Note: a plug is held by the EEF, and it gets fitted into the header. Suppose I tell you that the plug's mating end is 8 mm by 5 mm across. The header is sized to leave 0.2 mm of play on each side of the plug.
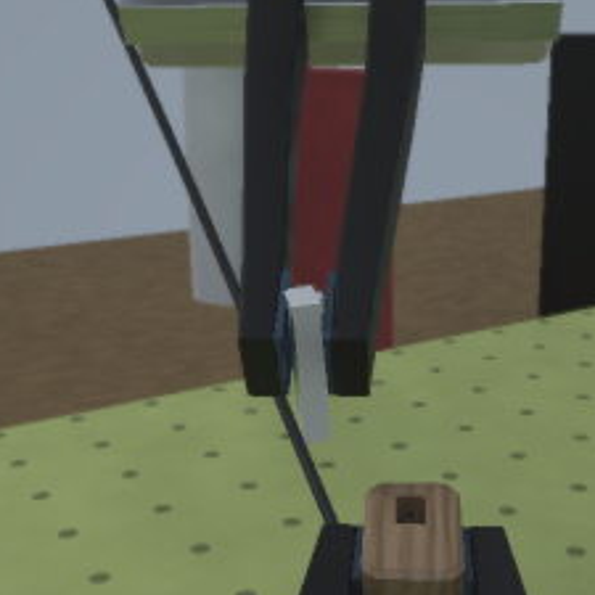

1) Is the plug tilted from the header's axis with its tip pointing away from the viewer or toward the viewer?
Toward

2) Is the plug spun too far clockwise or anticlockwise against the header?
anticlockwise

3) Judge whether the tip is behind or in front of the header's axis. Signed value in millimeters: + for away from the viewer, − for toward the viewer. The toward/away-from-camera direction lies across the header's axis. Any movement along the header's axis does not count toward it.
22.6

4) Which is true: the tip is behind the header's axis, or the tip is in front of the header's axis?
Behind

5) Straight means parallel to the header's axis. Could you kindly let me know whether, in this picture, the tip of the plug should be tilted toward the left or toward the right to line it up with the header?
The tip should be tilted toward the left.

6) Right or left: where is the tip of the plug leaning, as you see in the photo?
right

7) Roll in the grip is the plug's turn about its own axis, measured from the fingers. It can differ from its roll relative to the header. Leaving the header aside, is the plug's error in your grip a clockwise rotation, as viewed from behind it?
No

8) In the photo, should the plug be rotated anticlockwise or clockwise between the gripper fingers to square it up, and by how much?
It should be rotated 16° clockwise between the fingers.

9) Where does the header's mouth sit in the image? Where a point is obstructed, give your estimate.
(410, 509)

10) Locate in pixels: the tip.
(314, 433)

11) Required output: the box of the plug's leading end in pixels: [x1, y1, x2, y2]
[298, 422, 331, 445]

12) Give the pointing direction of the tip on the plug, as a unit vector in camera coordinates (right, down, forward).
[0.07, 0.91, 0.42]

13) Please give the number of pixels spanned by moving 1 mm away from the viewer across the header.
3.5

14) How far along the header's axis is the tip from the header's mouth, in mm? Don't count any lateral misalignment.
1.8 mm

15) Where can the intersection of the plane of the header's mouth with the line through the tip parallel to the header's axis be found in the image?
(315, 441)
